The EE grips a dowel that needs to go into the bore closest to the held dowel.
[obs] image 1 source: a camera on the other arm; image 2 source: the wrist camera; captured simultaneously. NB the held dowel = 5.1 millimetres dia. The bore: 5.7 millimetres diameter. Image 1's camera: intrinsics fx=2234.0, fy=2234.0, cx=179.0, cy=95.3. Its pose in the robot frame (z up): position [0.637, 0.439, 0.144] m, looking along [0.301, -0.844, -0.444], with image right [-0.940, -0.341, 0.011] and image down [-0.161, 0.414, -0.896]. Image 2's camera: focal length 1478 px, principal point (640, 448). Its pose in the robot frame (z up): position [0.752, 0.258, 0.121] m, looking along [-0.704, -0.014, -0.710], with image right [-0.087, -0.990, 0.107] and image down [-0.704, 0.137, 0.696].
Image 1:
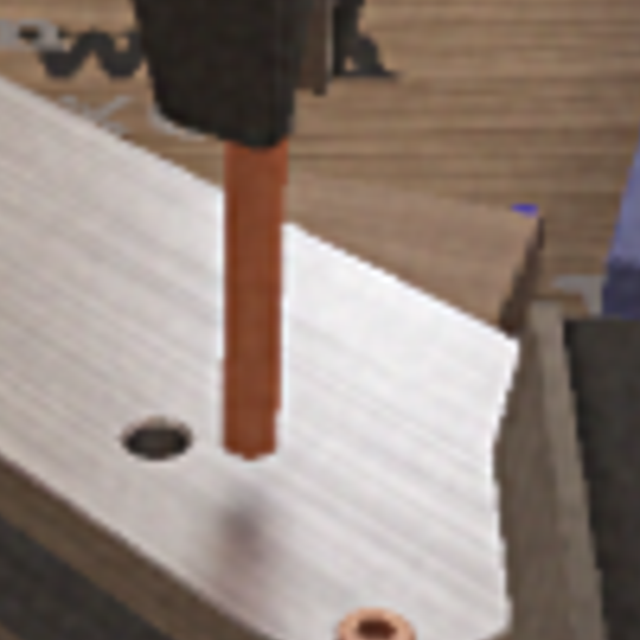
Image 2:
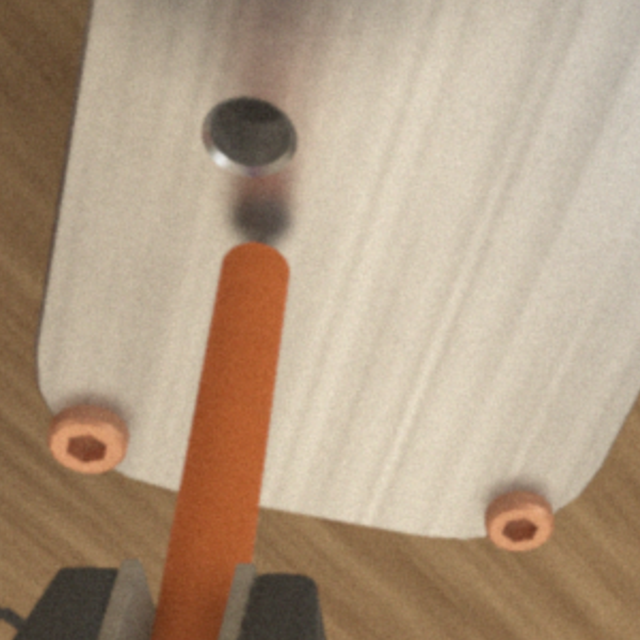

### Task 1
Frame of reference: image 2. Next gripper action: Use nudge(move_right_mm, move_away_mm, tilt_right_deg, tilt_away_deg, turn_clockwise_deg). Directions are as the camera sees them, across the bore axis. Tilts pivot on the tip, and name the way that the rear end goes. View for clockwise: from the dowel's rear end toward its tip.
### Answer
nudge(-1.7, -9.5, 1, 0, 0)
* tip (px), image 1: (250, 442)
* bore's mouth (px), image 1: (156, 438)
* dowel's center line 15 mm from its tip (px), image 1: (253, 298)
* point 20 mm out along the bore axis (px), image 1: (158, 247)
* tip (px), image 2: (255, 269)
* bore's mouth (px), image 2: (249, 137)
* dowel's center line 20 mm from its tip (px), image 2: (226, 454)
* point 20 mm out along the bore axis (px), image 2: (224, 310)
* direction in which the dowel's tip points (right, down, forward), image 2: [-0.09, -0.70, 0.71]
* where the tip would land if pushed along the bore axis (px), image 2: (259, 244)
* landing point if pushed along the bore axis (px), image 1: (249, 471)
